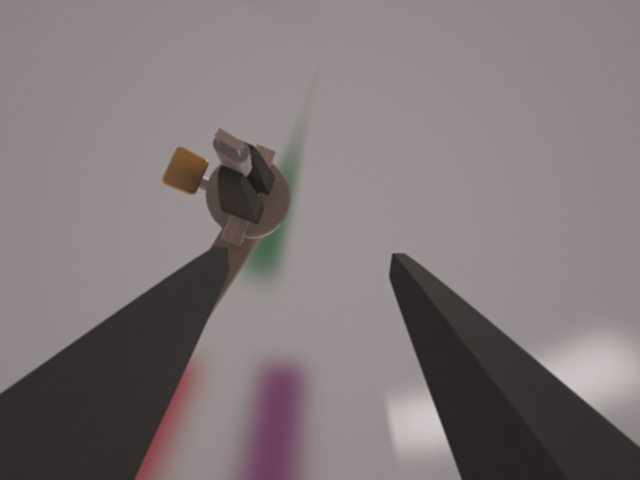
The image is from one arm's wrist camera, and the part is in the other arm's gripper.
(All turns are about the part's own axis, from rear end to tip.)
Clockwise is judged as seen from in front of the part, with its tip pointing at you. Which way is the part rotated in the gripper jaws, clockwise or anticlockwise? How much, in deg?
clockwise, 10°
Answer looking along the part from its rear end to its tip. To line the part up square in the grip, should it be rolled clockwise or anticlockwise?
clockwise
